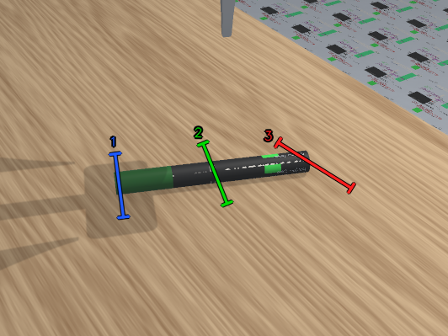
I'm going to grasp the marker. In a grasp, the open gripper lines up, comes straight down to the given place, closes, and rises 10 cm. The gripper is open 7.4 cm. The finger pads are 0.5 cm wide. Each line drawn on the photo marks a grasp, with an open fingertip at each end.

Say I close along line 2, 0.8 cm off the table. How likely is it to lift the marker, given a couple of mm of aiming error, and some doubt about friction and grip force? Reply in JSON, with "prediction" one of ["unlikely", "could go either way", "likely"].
{"prediction": "likely"}
